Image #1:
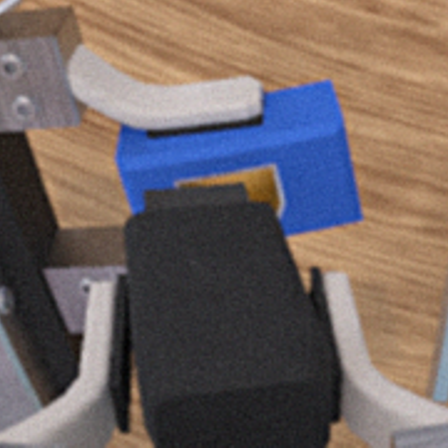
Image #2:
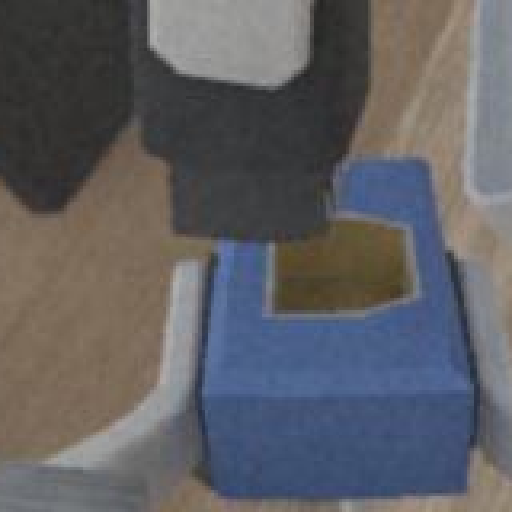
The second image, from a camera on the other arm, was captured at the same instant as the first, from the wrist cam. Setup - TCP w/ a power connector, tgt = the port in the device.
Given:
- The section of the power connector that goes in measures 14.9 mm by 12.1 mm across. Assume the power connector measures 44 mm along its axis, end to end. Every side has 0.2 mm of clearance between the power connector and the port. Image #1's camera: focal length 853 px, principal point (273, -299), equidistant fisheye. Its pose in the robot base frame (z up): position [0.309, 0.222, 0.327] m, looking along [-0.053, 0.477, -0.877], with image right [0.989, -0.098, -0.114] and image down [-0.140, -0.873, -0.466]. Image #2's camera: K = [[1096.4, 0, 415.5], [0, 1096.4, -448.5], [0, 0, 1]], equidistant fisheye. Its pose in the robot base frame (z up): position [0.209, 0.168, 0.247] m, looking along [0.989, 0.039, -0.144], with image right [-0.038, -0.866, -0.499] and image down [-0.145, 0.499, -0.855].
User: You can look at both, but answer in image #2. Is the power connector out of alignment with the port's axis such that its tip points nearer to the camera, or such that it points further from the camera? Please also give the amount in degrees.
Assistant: 7 degrees nearer
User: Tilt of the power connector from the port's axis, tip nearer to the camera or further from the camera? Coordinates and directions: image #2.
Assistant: Nearer
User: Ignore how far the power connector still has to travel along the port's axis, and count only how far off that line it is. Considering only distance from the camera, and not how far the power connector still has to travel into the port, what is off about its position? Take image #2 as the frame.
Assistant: It is too close to the camera
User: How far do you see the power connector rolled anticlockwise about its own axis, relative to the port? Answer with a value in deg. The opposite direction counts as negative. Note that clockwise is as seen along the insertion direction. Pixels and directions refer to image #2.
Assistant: -10
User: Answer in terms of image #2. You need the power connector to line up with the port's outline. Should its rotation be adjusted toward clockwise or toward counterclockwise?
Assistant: It should be adjusted toward counterclockwise.
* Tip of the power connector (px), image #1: (195, 217)
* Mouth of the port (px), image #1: (233, 205)
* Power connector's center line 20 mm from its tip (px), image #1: (213, 298)
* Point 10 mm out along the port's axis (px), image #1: (236, 240)
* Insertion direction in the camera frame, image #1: [-0.08, -0.02, 1.00]
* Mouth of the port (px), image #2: (341, 262)
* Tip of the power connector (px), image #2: (266, 203)
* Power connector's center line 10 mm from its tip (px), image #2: (262, 99)
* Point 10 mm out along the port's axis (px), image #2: (339, 177)
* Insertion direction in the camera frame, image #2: [-0.01, 1.00, 0.02]
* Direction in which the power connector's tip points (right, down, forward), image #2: [0.00, 0.99, -0.10]
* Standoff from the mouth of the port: 10.5 mm
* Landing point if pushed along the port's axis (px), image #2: (272, 294)
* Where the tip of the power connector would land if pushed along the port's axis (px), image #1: (195, 180)
